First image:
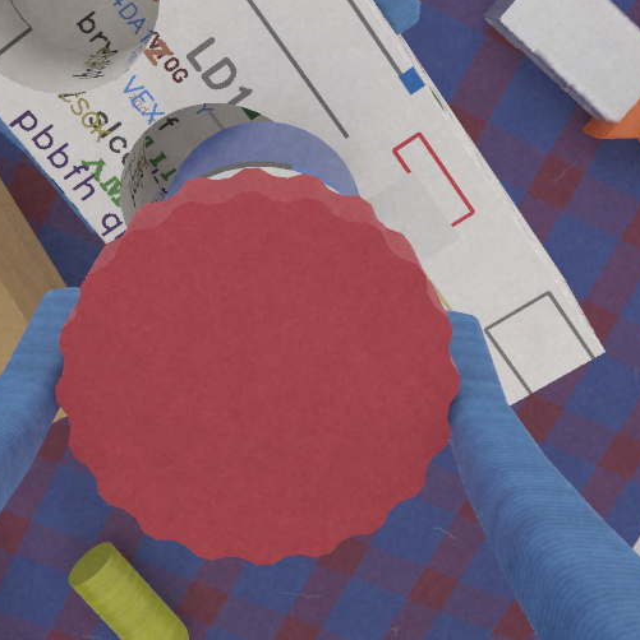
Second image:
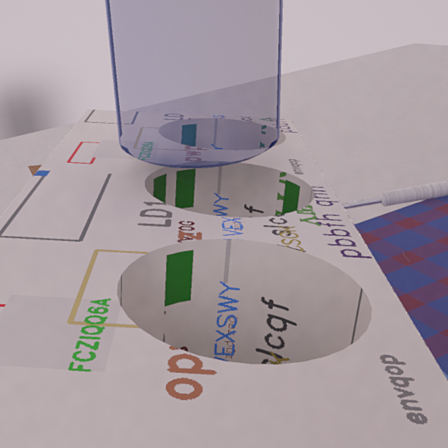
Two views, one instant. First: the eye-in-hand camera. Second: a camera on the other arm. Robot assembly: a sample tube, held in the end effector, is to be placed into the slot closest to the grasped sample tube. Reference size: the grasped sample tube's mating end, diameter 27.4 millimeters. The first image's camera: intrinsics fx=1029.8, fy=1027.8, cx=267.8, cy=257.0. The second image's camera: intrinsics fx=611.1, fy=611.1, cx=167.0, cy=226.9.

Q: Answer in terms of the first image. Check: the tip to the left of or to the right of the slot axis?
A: Right
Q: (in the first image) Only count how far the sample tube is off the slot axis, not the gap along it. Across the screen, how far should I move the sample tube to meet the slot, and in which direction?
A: 7.0 mm to the left
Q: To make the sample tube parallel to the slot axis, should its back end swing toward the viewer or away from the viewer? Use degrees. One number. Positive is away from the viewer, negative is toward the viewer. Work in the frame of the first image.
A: 7
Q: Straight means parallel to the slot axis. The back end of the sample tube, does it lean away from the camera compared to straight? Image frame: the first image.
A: No
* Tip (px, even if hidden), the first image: (263, 217)
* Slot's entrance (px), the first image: (217, 198)
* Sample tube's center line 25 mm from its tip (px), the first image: (261, 269)
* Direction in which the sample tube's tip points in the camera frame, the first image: [0.01, -0.28, 0.96]
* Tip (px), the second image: (198, 141)
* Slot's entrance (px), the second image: (228, 185)
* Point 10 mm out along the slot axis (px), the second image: (233, 127)
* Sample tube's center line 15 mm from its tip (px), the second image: (195, 53)
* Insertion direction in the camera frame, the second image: [-0.04, 0.92, 0.39]
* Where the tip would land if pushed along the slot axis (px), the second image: (196, 176)
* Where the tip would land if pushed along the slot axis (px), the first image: (265, 201)
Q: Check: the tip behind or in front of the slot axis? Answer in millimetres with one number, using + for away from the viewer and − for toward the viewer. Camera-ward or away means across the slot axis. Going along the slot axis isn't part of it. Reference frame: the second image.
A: 4.2
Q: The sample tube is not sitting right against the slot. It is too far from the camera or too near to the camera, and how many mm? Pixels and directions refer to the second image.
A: Too far from the camera, by 4.2 mm.
